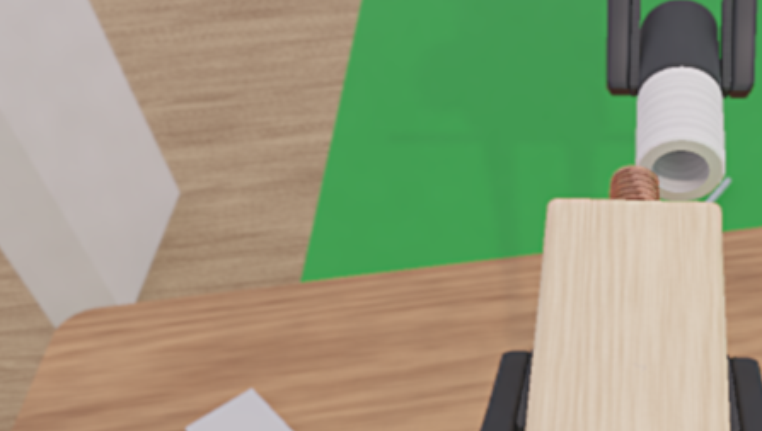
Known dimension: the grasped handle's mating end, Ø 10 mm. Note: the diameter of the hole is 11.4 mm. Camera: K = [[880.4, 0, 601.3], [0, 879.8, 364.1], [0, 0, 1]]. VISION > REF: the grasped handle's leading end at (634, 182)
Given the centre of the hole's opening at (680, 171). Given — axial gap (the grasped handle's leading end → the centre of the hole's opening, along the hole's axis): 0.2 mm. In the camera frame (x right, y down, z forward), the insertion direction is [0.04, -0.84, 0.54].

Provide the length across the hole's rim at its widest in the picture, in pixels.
59 px
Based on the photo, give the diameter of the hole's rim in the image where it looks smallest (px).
42 px
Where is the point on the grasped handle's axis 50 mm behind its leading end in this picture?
(628, 399)
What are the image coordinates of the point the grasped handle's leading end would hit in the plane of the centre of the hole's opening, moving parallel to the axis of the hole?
(634, 182)
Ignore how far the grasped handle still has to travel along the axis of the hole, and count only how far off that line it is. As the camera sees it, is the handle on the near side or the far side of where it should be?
the far side
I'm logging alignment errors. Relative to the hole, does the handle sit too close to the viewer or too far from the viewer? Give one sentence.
It sits too far from the viewer.
